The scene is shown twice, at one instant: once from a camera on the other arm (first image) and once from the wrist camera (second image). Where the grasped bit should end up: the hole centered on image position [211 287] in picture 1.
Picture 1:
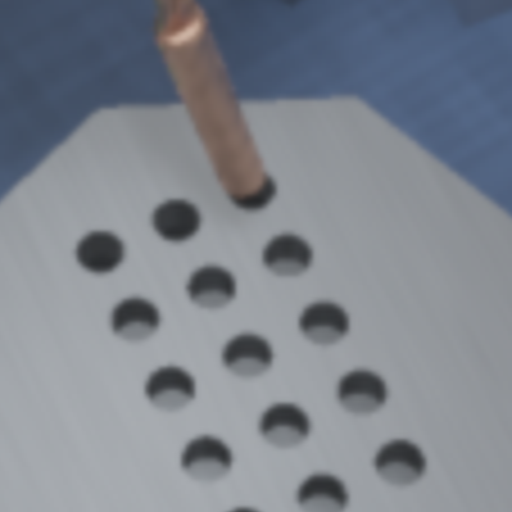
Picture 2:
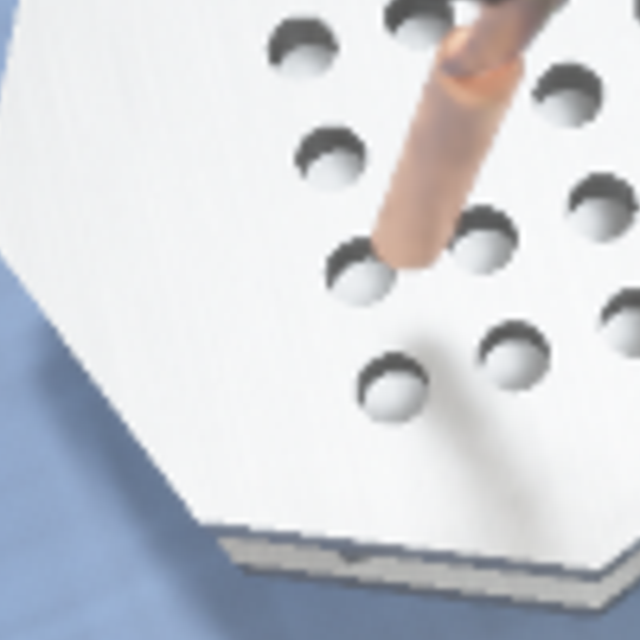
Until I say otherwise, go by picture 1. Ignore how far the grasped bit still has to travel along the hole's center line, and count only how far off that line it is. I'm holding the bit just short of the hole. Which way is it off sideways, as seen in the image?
Right.
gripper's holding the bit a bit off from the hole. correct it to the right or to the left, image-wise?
to the left
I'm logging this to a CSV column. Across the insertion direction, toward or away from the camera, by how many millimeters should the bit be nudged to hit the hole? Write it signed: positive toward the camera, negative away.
6
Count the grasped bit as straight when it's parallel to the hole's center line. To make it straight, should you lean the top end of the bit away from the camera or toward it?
away
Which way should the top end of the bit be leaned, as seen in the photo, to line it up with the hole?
Right
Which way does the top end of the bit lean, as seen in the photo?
Left
